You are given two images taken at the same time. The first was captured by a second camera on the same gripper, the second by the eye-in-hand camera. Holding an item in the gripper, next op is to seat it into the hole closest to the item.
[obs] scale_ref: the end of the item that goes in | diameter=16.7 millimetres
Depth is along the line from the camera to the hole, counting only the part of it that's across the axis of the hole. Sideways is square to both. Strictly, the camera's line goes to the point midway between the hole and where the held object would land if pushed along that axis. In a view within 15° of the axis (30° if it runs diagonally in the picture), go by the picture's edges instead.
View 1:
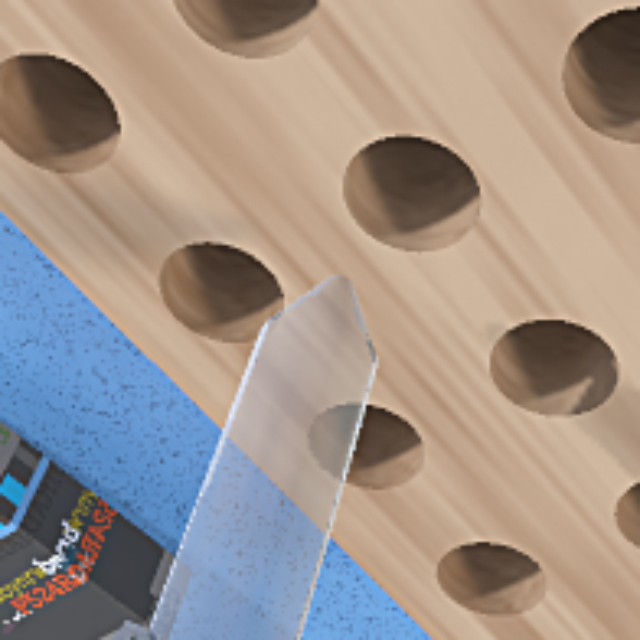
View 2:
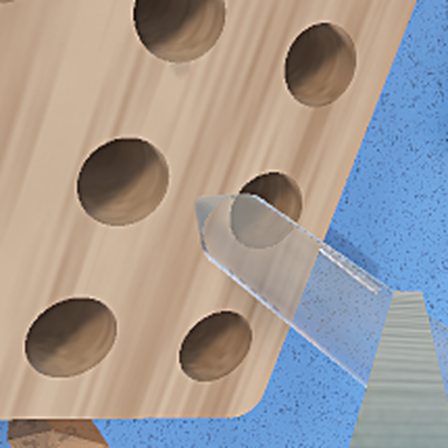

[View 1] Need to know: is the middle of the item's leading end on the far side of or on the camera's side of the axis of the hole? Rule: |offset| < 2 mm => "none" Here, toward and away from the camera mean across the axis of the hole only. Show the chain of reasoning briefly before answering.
View 1: leading end at (339, 286), hole at (411, 195)
View 2: leading end at (202, 204), hole at (124, 182)
Let g be the gap along the axis, d the offset away from view 1's camera, and s the offset to the right in view 1
s ≈ -6.1 mm
In view 1 it looks 15.3 mm out along the axis: 0.6 g + 0.8 d + 0.02 s = 15.3
In view 2 it looks -6.8 mm across the axis (down is positive): -0.9 d - 0.43 s = -6.8
Solving: g = 11.7 mm, d = 10.5 mm
So: Far side
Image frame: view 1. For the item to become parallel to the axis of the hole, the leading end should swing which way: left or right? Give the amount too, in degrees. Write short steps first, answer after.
Leading end at (339, 286)
50 mm back along its center line: (254, 545)
If it were straight, that would be at (254, 545)
The difference has a component of 0.0 px right
At about 8.34 px/mm, that's 0.0 / 8.34 = 0.0 mm
Its rear end leans asin(0.0 / 50) = 0° that way
So: 0 degrees
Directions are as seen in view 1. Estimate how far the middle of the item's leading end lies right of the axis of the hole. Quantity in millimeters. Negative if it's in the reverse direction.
-6.1
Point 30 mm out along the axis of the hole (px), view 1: (372, 329)
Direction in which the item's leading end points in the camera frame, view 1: [0.17, -0.68, 0.71]
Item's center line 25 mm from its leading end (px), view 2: (263, 250)
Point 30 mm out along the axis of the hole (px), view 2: (192, 237)
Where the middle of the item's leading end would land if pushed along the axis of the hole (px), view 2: (176, 184)
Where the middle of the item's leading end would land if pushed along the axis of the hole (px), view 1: (355, 237)
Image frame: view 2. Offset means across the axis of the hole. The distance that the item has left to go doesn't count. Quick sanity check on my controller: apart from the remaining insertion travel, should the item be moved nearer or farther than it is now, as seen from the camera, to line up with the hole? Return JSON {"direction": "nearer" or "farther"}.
{"direction": "nearer"}
